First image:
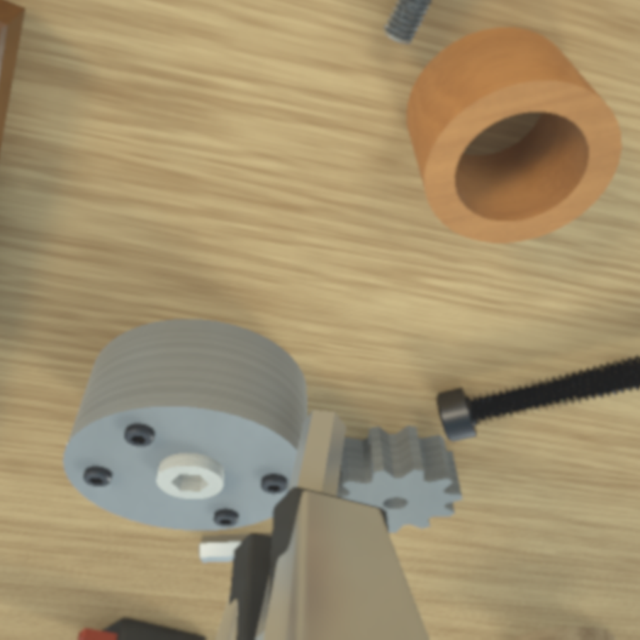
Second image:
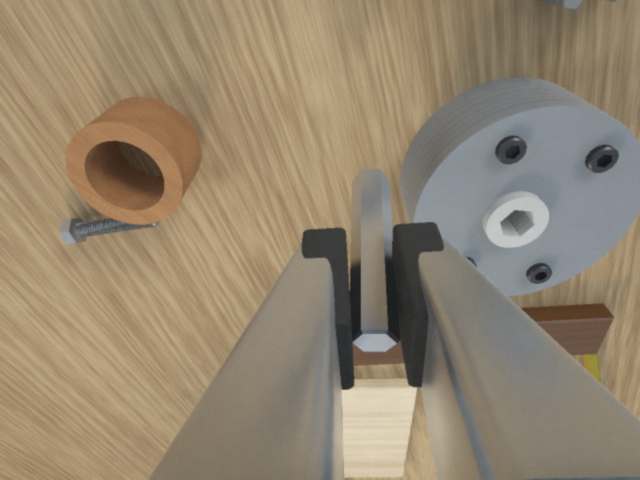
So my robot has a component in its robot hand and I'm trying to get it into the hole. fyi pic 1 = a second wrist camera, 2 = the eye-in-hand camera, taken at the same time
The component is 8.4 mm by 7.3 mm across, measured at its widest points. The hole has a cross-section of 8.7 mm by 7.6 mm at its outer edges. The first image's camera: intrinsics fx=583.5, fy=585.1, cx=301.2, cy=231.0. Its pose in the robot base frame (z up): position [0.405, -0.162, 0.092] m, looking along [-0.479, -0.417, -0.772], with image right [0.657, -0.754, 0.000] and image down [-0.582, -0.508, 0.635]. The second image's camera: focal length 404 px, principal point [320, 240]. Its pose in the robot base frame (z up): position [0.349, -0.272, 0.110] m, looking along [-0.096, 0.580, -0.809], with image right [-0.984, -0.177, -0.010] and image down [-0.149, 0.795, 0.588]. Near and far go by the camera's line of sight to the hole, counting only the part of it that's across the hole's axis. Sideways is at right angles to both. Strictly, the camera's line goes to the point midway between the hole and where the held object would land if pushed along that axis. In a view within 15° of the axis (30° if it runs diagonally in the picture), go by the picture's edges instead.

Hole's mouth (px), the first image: [189, 483]
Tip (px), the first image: [324, 422]
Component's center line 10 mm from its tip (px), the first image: [317, 465]
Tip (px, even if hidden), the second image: [370, 180]
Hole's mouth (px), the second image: [517, 223]
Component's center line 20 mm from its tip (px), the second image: [372, 248]
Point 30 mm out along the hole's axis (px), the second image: [579, 313]
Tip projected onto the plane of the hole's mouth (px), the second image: [370, 178]
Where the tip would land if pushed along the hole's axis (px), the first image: [324, 418]
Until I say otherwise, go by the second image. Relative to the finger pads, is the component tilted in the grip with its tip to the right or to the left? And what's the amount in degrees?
3.6° right
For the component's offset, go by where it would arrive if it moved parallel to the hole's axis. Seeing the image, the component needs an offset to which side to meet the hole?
The right
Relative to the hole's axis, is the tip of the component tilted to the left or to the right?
Right
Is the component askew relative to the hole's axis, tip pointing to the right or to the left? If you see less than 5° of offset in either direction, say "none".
Right
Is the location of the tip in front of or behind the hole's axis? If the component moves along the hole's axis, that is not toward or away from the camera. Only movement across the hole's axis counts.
In front
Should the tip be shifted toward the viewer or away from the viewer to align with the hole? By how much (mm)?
30 mm away
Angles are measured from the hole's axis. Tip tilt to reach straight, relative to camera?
10.1° away from the camera.
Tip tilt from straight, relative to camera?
10.1° toward the camera.
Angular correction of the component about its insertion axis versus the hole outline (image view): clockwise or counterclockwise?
clockwise
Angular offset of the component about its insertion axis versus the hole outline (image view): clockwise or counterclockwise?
counterclockwise
